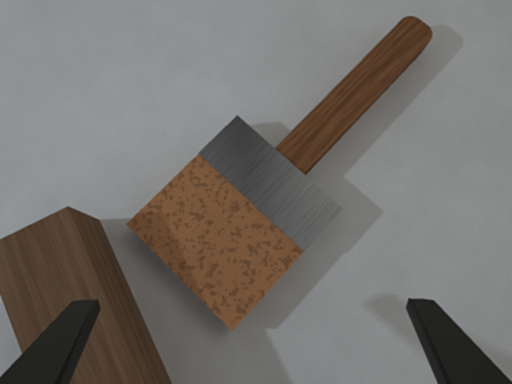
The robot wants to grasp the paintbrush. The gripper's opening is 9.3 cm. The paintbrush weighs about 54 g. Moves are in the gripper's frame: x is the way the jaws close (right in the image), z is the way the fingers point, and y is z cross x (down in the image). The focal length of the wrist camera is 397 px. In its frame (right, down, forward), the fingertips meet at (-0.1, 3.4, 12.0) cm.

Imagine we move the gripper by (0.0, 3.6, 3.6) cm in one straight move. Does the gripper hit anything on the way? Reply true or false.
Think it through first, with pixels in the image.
Path of the gripper's tip: (253, 303) to (253, 298)
Height above the table: 6.2 cm to 1.1 cm
After 2.8 cm, a finger hits the block at (111, 306).
Answer: true
